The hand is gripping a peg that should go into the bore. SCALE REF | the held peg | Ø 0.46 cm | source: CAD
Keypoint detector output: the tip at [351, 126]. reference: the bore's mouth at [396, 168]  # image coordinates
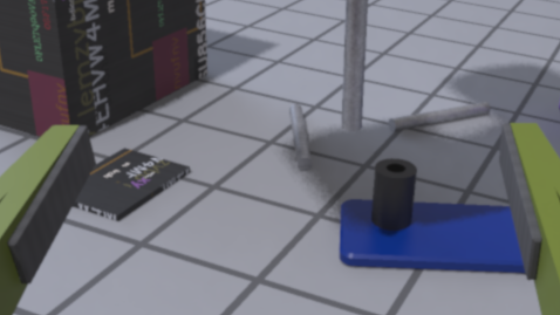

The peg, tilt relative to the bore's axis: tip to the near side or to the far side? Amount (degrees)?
Far side, 1 deg

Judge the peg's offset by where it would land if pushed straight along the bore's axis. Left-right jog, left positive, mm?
-11.4 mm

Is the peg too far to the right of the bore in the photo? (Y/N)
N

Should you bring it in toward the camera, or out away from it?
Out away from it

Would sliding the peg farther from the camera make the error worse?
No

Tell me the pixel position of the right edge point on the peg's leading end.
[361, 127]

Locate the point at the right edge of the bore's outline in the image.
[405, 168]

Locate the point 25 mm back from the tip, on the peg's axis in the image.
[356, 19]

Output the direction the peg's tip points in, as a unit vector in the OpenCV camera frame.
[-0.06, 0.88, 0.46]

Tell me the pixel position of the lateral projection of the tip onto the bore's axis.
[402, 95]
